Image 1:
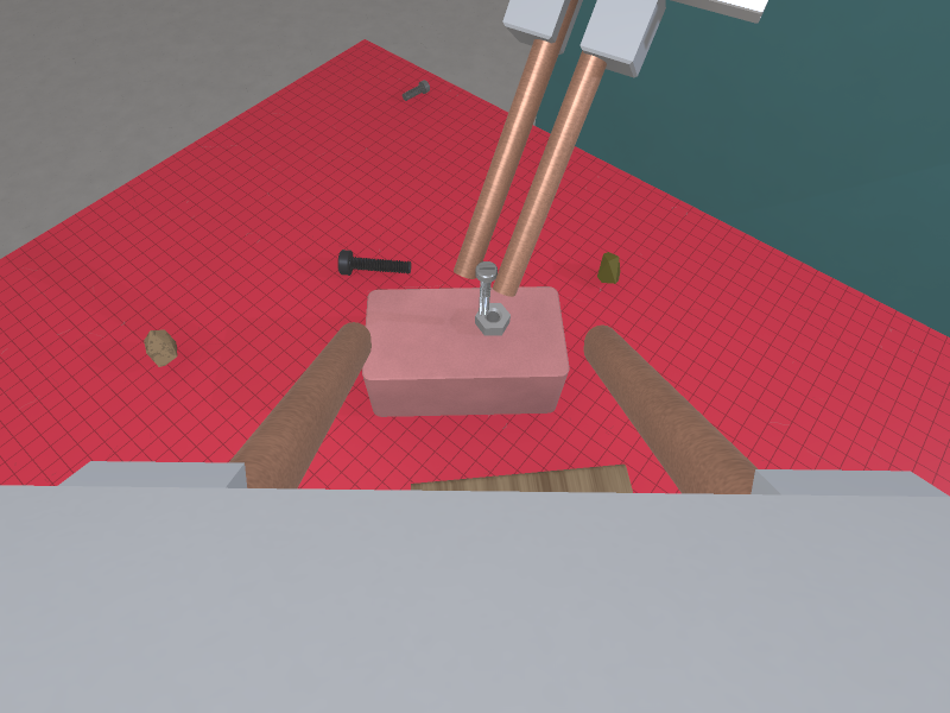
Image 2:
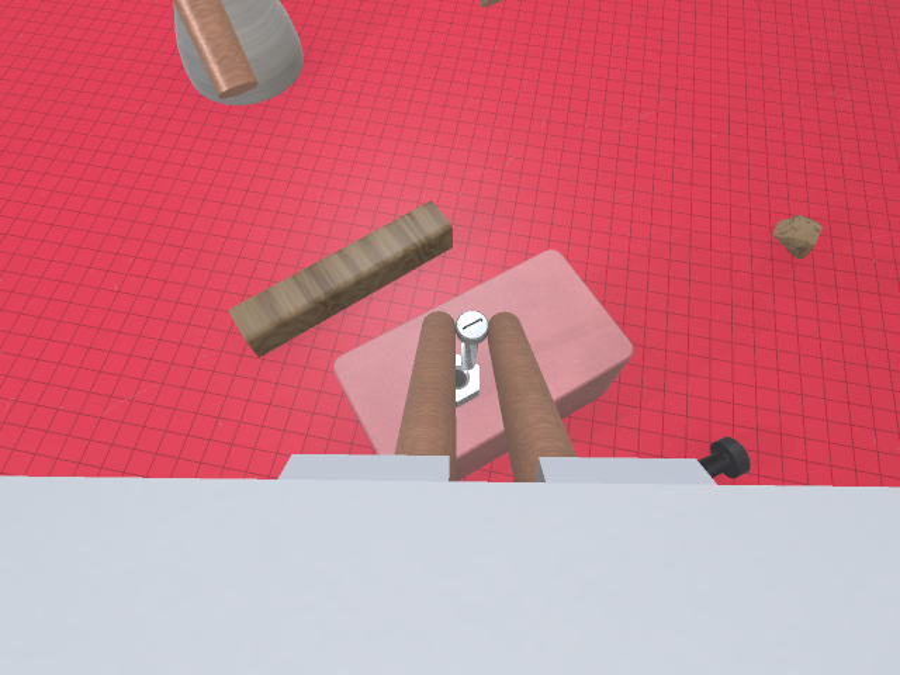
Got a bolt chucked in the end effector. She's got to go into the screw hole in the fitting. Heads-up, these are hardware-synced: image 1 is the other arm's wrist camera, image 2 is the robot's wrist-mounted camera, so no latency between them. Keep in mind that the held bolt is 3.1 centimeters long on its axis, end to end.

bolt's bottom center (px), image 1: (483,312)
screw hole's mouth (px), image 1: (493,315)
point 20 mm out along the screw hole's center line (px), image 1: (495,290)
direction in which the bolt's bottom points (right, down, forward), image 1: [-0.01, 0.55, 0.84]
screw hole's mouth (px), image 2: (457,377)
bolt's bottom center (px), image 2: (468,363)
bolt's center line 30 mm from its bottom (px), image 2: (472,326)
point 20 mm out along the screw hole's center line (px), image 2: (457,354)
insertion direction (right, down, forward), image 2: [0.00, 0.42, 0.91]
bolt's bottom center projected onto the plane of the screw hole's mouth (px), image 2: (467,368)
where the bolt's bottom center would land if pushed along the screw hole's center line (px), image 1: (483,317)

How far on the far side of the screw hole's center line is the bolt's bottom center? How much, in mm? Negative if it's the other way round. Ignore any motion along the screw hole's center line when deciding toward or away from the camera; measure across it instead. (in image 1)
-1.6

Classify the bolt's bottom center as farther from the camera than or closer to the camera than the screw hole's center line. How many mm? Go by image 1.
closer, 1.6 mm

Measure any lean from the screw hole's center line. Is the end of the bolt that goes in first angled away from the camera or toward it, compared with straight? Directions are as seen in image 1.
toward

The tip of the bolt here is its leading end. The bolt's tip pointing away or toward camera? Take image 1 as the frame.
toward

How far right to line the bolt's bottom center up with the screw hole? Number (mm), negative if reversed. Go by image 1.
4.6

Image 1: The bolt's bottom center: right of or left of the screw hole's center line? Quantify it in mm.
left, 4.6 mm
